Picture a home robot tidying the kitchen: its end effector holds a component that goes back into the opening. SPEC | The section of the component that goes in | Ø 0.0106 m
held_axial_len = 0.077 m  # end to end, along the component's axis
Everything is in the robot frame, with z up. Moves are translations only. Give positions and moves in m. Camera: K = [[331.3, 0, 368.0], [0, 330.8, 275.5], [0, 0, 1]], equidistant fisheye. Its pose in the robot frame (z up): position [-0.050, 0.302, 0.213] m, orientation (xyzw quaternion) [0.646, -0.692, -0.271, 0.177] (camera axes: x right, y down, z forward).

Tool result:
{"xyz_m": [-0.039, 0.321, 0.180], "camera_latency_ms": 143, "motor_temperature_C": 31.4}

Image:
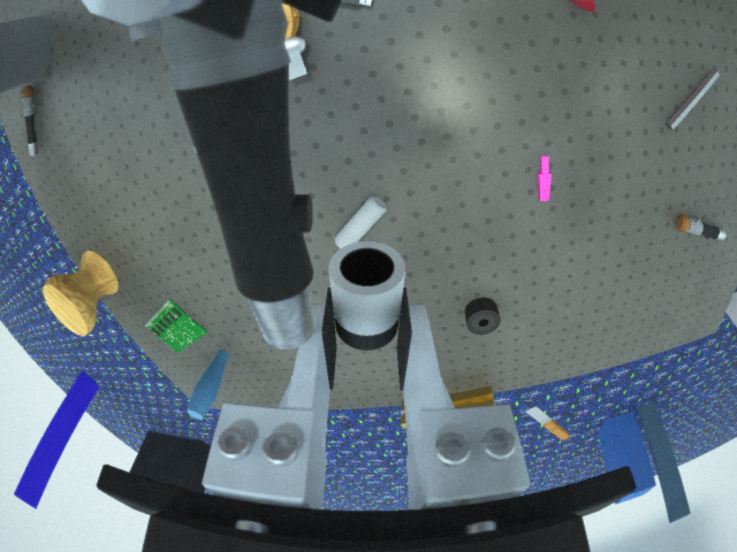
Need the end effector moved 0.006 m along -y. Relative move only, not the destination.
[0.000, -0.006, 0.000]

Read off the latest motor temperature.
31.4 C

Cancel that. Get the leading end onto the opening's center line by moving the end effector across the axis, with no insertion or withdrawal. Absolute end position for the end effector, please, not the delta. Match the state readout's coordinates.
[-0.037, 0.308, 0.160]
